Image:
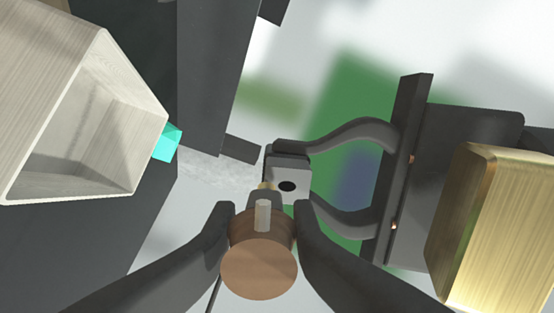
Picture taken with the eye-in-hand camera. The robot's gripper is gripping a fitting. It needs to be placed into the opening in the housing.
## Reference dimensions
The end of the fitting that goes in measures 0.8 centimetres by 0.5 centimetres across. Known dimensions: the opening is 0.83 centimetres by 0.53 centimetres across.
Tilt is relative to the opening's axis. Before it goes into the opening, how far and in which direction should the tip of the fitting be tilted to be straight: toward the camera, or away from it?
5.0° toward the camera
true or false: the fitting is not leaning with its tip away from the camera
false
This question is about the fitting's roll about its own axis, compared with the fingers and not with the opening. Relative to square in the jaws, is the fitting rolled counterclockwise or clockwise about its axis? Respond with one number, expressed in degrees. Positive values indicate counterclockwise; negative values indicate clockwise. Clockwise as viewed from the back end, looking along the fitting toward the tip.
-4.4
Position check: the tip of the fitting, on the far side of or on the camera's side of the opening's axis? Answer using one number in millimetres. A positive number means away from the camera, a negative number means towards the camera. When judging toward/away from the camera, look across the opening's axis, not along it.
-1
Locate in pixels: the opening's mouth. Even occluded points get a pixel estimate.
[287, 186]
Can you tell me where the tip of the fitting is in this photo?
[266, 187]
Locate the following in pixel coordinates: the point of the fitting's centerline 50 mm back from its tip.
[260, 260]
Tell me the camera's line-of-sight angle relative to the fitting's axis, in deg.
19.0°
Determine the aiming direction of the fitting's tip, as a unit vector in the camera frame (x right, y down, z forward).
[-0.02, -0.18, 0.98]
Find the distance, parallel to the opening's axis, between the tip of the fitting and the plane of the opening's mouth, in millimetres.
2 mm
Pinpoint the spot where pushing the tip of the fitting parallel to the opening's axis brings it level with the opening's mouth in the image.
[266, 185]
